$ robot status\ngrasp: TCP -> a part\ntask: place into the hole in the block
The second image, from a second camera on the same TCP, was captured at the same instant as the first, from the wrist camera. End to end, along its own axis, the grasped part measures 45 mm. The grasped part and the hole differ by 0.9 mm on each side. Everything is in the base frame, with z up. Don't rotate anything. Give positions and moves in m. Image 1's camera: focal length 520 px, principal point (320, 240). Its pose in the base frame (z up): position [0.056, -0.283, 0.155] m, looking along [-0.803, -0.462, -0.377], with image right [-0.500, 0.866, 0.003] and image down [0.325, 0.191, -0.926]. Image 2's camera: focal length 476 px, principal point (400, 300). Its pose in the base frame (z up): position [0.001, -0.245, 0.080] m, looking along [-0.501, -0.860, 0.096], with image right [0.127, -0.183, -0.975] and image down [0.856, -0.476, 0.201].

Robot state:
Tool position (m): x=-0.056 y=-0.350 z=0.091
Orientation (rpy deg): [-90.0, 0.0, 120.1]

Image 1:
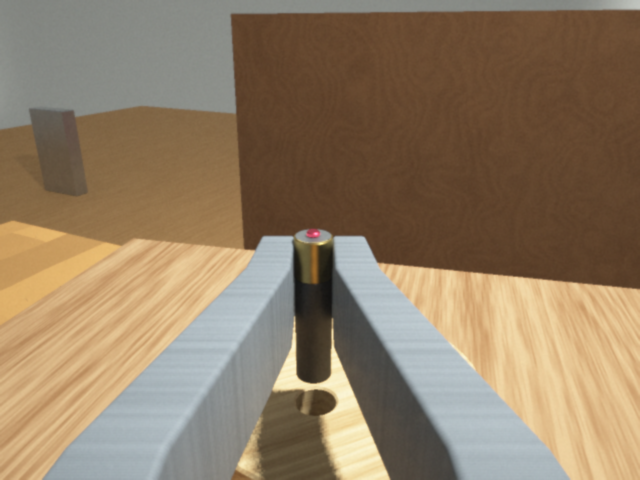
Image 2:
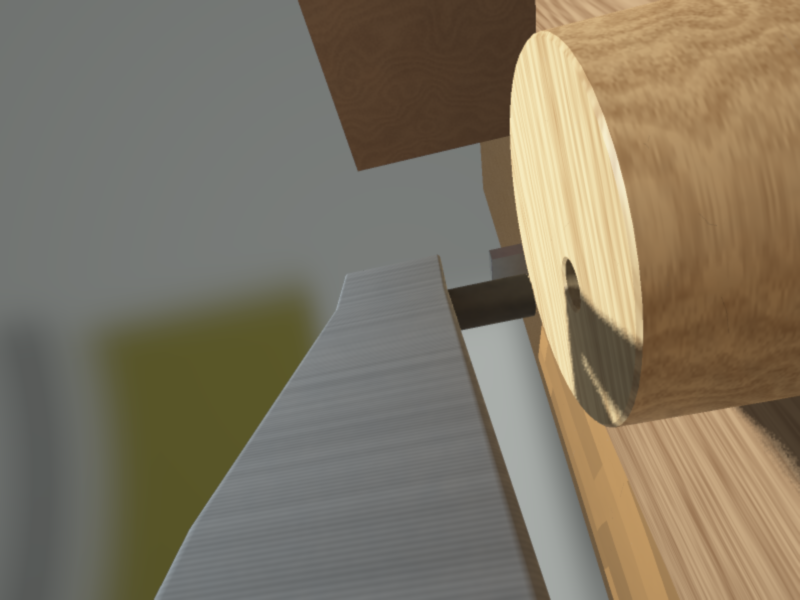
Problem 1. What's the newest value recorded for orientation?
[-90.0, 0.0, 120.1]
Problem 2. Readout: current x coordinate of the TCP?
-0.056 m
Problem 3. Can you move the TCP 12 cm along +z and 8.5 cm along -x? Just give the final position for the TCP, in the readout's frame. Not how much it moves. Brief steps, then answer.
Now at x=-0.056 y=-0.350 z=0.091
Move by x=-0.085 y=0.000 z=0.120
x: -0.056 - 0.085 = -0.141
y: -0.350 + 0.000 = -0.350
z: 0.091 + 0.120 = 0.211
Answer: x=-0.141 y=-0.350 z=0.211
